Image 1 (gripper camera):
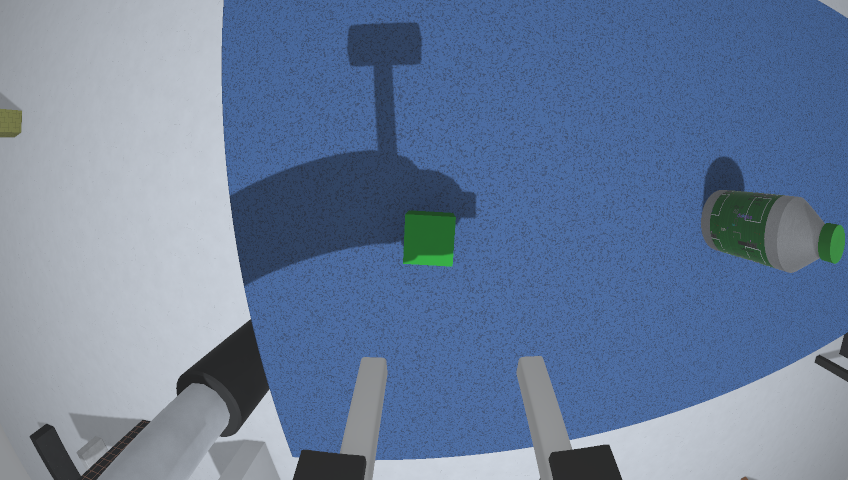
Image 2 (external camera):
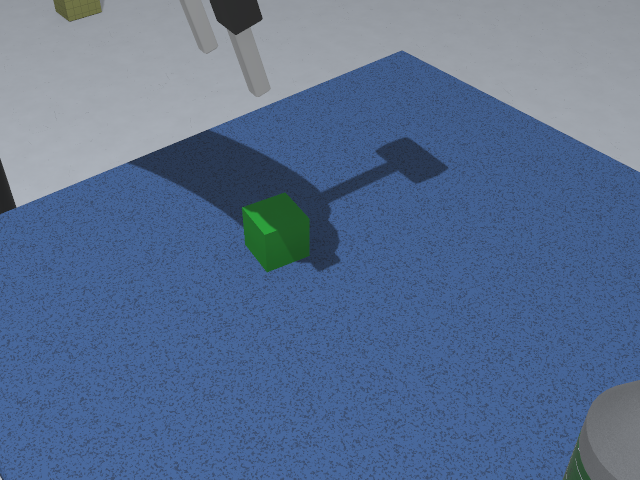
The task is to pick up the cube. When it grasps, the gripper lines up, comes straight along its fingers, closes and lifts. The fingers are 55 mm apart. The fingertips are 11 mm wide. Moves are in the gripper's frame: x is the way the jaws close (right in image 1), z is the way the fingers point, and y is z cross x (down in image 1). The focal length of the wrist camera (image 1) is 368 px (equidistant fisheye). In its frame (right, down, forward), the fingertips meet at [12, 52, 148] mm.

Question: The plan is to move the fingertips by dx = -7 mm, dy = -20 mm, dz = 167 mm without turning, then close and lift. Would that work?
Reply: No

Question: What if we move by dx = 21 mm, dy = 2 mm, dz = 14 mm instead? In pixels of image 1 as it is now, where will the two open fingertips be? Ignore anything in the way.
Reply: [437, 348] and [554, 344]
